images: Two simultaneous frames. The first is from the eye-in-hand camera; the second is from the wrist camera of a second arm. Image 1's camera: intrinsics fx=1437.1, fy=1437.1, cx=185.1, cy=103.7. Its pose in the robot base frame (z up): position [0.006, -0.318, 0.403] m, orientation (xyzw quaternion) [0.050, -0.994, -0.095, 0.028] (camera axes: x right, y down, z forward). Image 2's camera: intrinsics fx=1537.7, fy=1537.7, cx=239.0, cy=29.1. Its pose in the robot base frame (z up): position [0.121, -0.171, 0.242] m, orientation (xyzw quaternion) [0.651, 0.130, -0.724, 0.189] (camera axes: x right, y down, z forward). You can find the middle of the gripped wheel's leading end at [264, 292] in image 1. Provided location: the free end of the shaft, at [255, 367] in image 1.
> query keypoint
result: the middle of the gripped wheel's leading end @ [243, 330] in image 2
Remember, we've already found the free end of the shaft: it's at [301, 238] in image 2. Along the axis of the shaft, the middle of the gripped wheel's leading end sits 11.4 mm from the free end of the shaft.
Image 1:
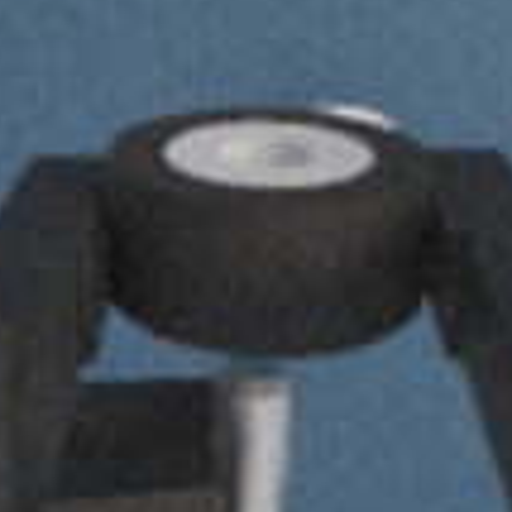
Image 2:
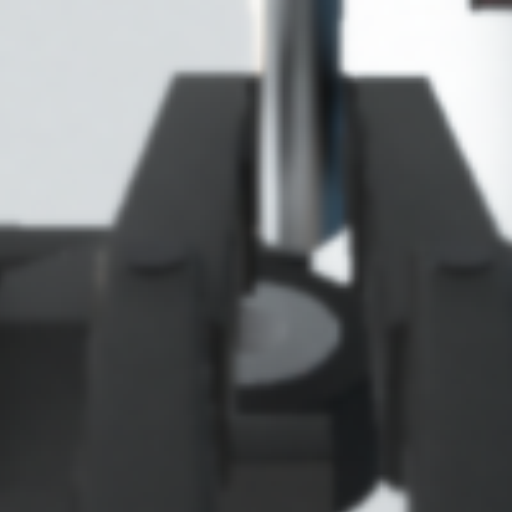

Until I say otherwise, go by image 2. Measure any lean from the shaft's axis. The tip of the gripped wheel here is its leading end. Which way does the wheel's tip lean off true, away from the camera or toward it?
Away
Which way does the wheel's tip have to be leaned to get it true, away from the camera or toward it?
Toward
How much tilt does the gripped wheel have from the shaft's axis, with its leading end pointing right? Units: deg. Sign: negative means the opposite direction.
0
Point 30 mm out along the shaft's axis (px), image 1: [274, 101]
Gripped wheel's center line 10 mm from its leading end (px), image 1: [267, 200]
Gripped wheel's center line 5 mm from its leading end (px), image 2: [244, 370]
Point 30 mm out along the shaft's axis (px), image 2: [302, 469]
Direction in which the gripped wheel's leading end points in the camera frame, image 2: [-0.01, -0.93, -0.36]
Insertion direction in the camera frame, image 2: [-0.02, -0.92, -0.39]
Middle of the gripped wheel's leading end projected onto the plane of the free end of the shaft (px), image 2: [242, 238]
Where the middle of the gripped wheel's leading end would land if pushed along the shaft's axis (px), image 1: [257, 393]
